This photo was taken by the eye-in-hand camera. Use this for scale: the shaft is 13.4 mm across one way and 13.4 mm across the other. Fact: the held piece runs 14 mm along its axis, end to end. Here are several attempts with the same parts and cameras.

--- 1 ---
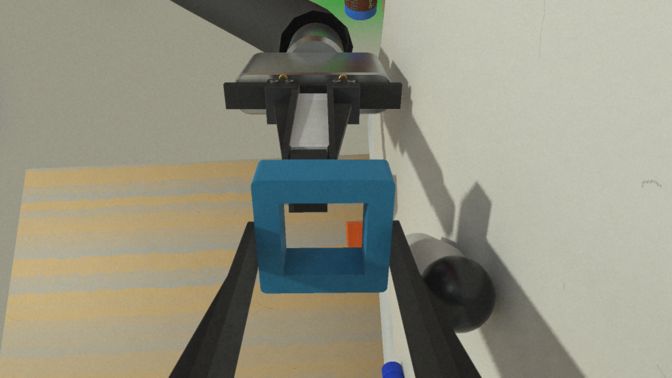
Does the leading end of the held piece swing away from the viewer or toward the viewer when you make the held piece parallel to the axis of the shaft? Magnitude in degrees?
Away, 0.2 deg
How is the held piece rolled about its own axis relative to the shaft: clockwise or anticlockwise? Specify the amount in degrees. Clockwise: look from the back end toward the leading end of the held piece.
0.0 deg
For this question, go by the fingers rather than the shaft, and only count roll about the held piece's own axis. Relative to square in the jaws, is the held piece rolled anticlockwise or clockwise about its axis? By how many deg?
0.0 deg
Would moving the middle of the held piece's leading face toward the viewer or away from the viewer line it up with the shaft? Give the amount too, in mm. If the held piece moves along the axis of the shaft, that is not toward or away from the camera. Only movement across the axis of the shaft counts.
0 mm
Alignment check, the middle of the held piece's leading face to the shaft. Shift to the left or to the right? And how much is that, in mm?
Left, 5 mm
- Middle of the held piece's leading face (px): (323, 215)
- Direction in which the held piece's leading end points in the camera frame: [-0.02, -0.47, 0.88]

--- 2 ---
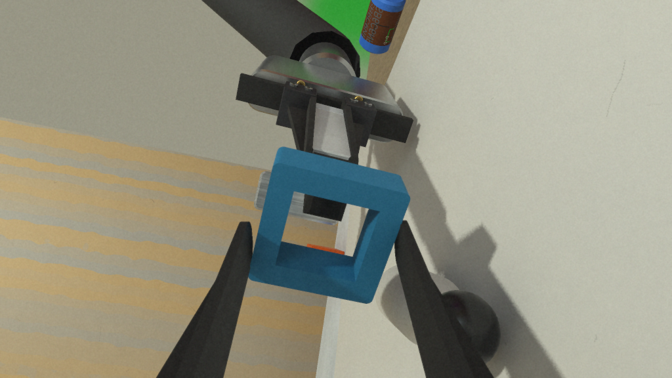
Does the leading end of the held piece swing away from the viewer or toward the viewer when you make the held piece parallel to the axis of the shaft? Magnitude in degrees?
0.0 deg
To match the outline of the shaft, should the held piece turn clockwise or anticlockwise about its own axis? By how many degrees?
0.0 deg
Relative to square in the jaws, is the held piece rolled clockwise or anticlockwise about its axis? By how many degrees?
Clockwise, 14.9 deg
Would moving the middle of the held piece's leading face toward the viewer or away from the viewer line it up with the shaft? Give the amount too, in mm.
Toward, 2 mm
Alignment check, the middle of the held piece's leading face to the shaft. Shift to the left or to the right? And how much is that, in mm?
Right, 1 mm
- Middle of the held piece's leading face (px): (325, 216)
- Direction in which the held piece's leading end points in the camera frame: [-0.03, -0.41, 0.91]

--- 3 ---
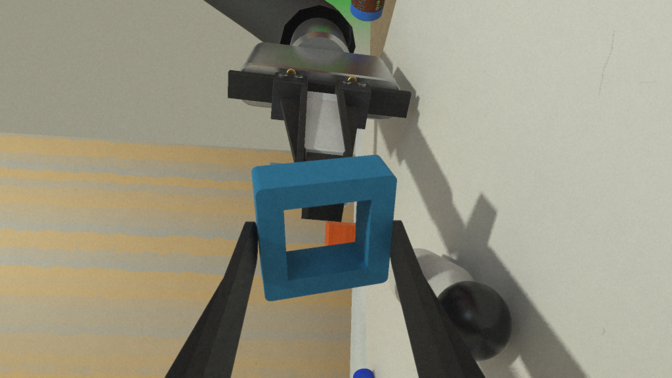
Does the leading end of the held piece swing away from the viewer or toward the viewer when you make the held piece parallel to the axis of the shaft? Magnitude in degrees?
Away, 1.5 deg
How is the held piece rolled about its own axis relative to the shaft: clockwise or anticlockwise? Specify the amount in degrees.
Anticlockwise, 7.0 deg
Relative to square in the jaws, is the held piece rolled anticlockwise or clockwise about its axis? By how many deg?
Clockwise, 0.2 deg
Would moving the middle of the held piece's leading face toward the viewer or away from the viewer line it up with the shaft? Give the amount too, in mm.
Toward, 1 mm
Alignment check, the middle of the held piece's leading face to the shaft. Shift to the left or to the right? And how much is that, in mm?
Right, 2 mm
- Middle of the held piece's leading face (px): (318, 215)
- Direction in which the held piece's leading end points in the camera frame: [-0.24, -0.49, 0.84]

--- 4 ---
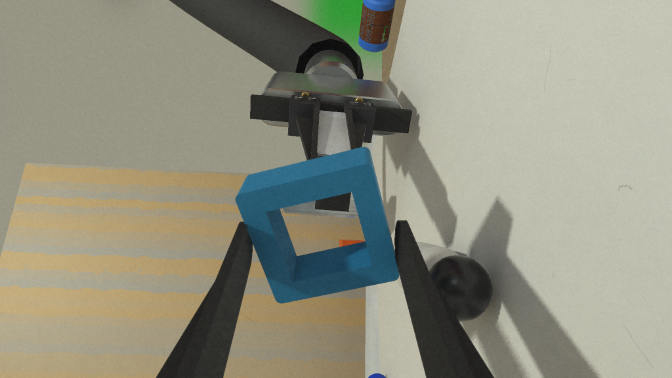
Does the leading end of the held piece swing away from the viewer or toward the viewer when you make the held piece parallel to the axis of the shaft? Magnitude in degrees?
Away, 0.7 deg
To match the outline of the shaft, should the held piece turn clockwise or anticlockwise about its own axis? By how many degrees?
Clockwise, 20.7 deg
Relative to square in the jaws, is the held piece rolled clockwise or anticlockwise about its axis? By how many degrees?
Anticlockwise, 15.2 deg
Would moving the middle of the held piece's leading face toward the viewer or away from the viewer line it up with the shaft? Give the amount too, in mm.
Away, 8 mm
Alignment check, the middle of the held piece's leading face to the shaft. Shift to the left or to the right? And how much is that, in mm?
Right, 4 mm
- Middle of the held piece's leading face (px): (322, 216)
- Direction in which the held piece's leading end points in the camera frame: [0.02, -0.42, 0.91]
